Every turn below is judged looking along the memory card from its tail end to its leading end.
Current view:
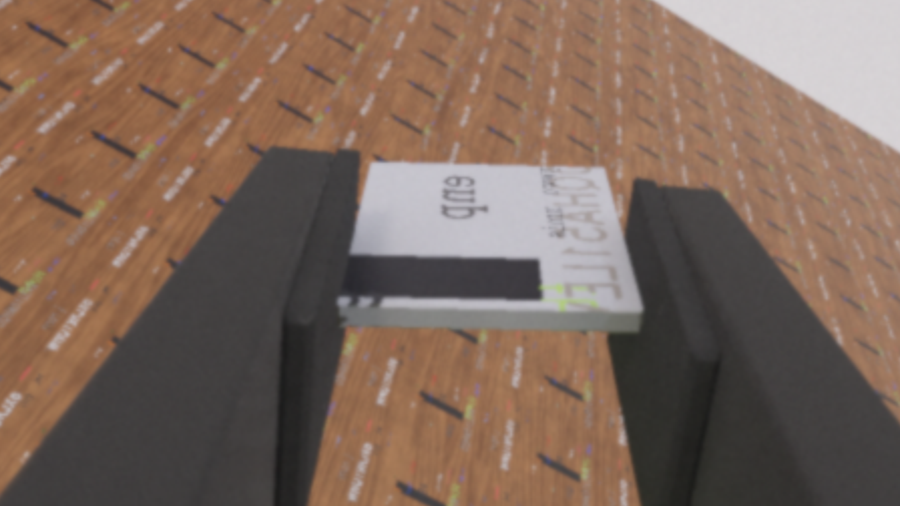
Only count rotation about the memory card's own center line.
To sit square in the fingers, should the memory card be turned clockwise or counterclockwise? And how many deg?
clockwise, 5°
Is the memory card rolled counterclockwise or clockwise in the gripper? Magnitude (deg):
counterclockwise, 5°
